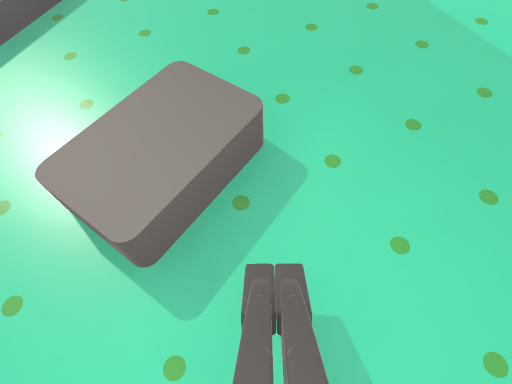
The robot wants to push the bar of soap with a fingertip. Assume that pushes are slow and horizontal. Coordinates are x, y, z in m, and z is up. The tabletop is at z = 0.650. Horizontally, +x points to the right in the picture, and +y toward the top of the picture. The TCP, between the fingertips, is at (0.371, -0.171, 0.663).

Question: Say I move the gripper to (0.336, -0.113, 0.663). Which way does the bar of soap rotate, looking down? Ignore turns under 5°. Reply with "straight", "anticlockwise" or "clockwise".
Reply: anticlockwise
